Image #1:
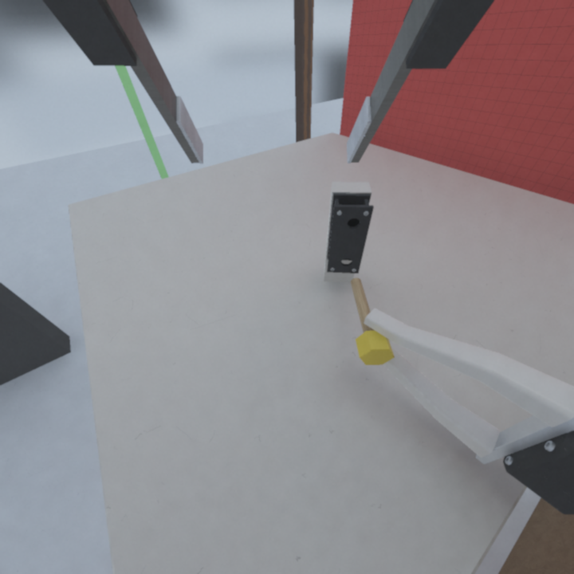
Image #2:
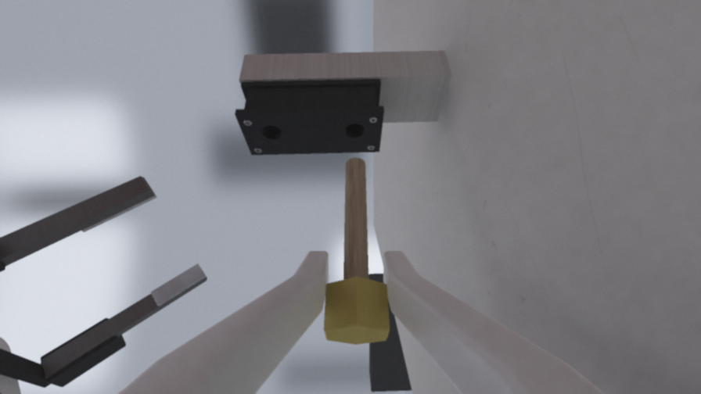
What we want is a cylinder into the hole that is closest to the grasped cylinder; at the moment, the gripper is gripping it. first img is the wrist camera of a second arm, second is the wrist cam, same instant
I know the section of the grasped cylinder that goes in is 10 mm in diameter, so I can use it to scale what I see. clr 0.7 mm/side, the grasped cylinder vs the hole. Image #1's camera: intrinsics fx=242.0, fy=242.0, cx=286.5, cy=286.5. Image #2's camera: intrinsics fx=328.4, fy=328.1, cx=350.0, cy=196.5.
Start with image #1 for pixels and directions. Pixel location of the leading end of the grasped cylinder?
x=355, y=281
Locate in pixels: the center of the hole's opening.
x=346, y=262
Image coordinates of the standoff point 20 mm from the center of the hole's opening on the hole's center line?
x=347, y=275
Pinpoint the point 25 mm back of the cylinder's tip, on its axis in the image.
x=361, y=300
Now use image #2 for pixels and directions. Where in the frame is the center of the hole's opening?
x=354, y=130
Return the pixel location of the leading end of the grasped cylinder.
x=355, y=164
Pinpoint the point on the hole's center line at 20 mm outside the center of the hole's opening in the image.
x=356, y=158
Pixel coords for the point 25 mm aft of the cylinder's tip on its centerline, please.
x=355, y=205
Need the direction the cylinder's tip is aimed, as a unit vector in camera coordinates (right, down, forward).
[0.01, -0.79, 0.61]
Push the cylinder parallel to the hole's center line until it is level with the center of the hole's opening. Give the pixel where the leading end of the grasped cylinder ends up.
x=353, y=121
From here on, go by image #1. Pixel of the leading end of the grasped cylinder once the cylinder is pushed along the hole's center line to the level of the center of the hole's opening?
x=353, y=262
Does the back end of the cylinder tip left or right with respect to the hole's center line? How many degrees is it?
6° right
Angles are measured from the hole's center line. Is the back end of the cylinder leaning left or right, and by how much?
Right, 6°
